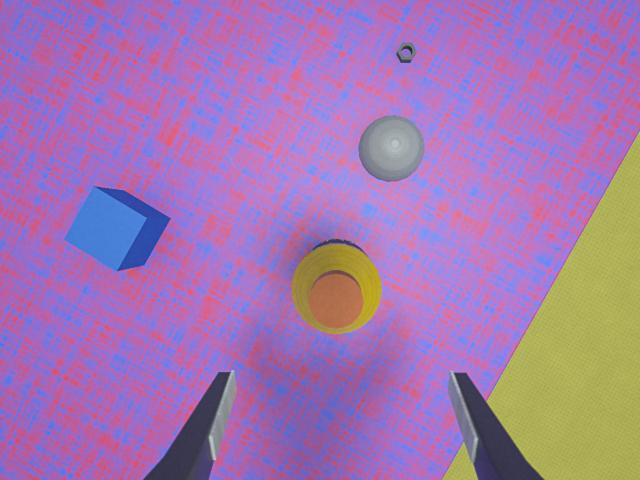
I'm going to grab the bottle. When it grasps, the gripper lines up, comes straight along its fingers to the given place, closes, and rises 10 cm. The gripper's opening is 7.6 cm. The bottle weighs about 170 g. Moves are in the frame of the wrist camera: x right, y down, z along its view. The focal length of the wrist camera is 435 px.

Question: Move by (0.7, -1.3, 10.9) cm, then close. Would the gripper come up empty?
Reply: No.

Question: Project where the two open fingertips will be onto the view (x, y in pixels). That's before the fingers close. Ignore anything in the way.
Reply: (281, 302) and (406, 301)

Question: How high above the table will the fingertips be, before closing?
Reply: 8.6 cm

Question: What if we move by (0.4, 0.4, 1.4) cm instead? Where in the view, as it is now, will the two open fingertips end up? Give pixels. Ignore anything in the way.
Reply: (252, 379) and (448, 379)

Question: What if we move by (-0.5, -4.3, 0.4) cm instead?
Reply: (223, 260) and (431, 258)
